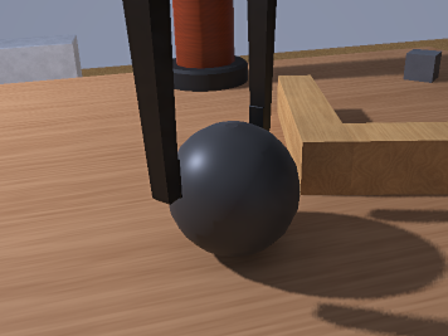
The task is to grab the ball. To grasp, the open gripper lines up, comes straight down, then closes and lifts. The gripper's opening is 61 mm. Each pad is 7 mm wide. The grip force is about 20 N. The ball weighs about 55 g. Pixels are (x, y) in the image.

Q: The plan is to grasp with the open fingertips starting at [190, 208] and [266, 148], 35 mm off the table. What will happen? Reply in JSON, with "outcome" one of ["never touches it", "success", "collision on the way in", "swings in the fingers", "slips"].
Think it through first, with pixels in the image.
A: Way in: clear.
The fingers overlap it by 21 mm from their tips.
Width at the pads: 53 mm
Once gripped, the pads press on it about 10° from head-on.
Weight: about 55 g
Center of mass: [232, 187], 1 mm horizontally from the middle of where it's gripped
The pads can hold that.
Answer: {"outcome": "success"}
